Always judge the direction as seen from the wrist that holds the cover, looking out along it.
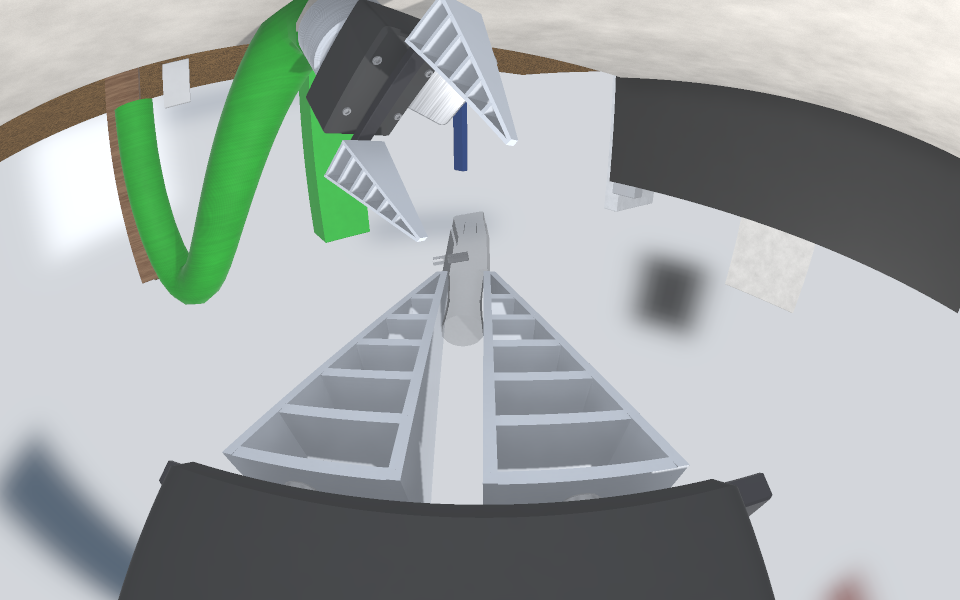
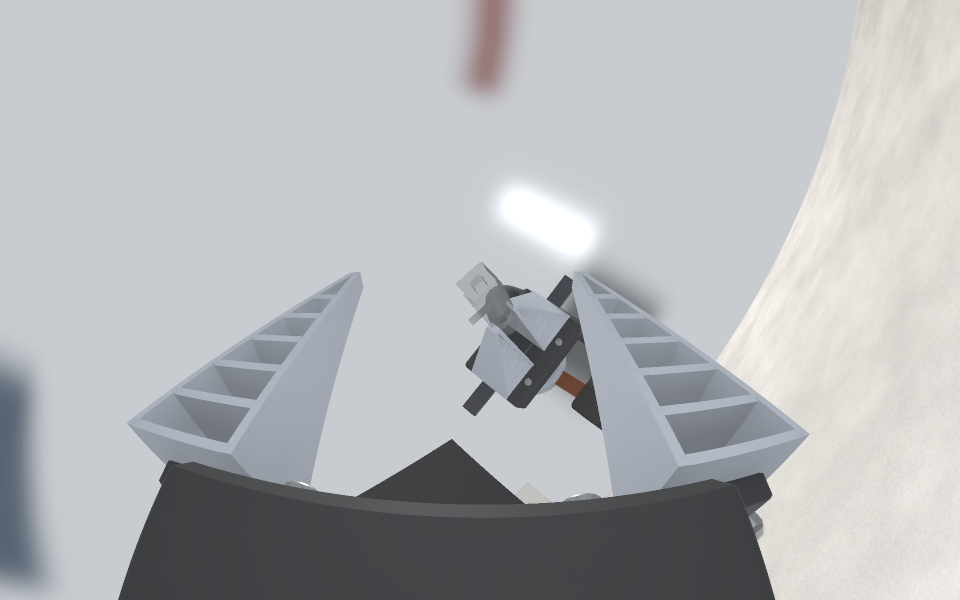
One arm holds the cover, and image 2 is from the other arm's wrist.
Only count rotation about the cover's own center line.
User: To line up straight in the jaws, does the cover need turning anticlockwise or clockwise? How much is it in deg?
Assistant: clockwise, 10°
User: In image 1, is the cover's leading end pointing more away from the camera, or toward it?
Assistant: away
